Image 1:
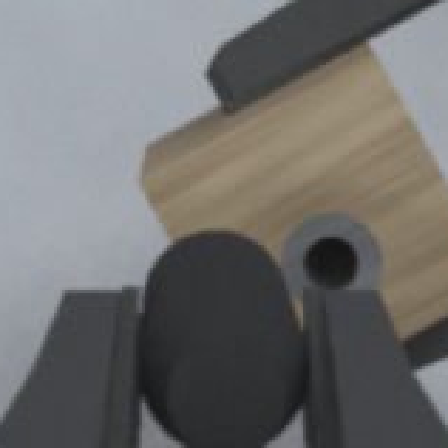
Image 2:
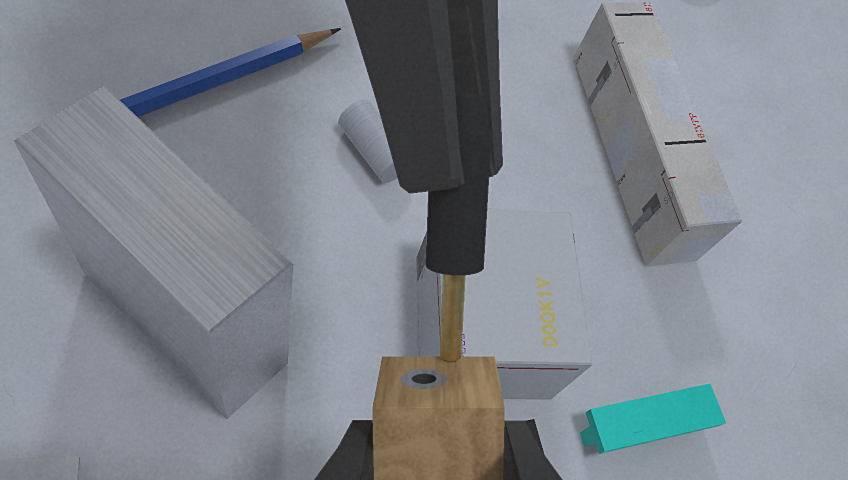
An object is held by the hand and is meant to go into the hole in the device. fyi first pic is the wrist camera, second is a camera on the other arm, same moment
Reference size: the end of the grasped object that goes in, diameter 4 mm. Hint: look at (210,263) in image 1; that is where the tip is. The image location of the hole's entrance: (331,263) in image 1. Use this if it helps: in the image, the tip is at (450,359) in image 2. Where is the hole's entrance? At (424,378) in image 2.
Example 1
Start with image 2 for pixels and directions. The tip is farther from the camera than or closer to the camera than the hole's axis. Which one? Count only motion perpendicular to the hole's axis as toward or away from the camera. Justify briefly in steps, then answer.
Image 2: tip at (450,359), hole at (424,378)
Image 1: tip at (210,263), hole at (331,263)
Let g be the gap along the axis, d the offset away from image 2's camera, and s the offset to the right in image 2
s ≈ 4.7 mm
In image 2 it looks 3.5 mm out along the axis: 0.91 g + 0.4 d - 0.01 s = 3.5
In image 1 it looks -9.3 mm across the axis (right is positive): -0.96 d - 0.27 s = -9.3
Solving: g = 0.2 mm, d = 8.4 mm
Answer: Farther
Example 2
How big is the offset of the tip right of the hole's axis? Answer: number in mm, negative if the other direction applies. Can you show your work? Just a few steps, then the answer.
Tip at (450,359), hole at (424,378)
Gap along the axis ≈ 0.2 mm
Pushed straight in, it lands at (450,360)
Its miss has a component of 26.2 px right
Scale that way ≈ 5.61 px/mm
Offset = 26.2 / 5.61 = 4.7 mm
Answer: +4.7
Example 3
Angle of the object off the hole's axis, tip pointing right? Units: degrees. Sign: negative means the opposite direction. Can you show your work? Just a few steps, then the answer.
Tip at (450,359)
30 mm back along its center line: (457,199)
If it were straight, that would be at (451,197)
The difference has a component of 6.6 px right
At about 5.78 px/mm, that's 6.6 / 5.78 = 1.1 mm
Its tail end leans asin(1.1 / 30) = 2° that way, so its tip points left
Answer: -2
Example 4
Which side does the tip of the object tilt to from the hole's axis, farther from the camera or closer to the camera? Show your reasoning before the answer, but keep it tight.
Tip at (450,359)
30 mm back along its center line: (457,199)
If it were straight, that would be at (451,197)
The difference has a component of 1.6 px closer to the camera
At about 1.03 px/mm, that's 1.6 / 1.03 = 1.6 mm
Its tail end leans asin(1.6 / 30) = 3° that way, so its tip points farther from the camera
Answer: Farther
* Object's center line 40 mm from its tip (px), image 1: (223,366)
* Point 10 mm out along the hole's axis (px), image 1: (338,292)
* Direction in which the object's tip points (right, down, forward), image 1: [-0.02, 0.07, 1.00]
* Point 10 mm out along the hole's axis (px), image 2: (423,324)
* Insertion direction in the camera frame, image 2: [0.00, 0.97, 0.24]
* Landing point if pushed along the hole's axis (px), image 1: (210,263)
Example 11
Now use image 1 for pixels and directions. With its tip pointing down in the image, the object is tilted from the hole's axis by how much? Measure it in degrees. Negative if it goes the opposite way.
+3
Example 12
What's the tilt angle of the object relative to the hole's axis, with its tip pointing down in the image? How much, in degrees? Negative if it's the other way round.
+3
